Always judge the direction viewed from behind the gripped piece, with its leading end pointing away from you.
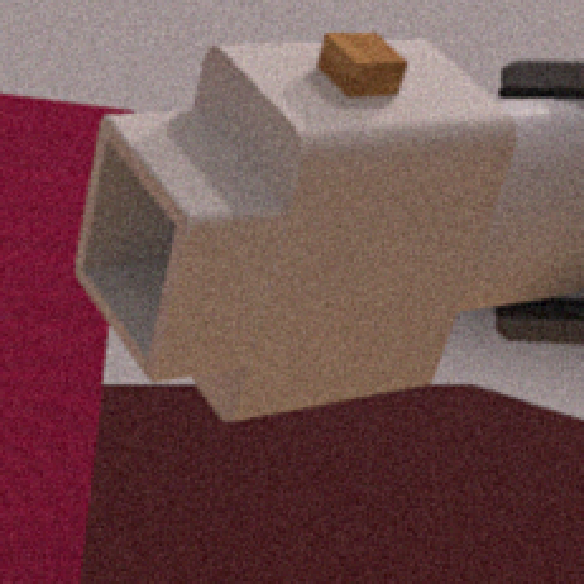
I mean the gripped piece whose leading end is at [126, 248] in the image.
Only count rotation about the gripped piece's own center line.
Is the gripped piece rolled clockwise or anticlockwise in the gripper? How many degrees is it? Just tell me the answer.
26° anticlockwise

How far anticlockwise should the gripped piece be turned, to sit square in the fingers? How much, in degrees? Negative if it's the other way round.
-26
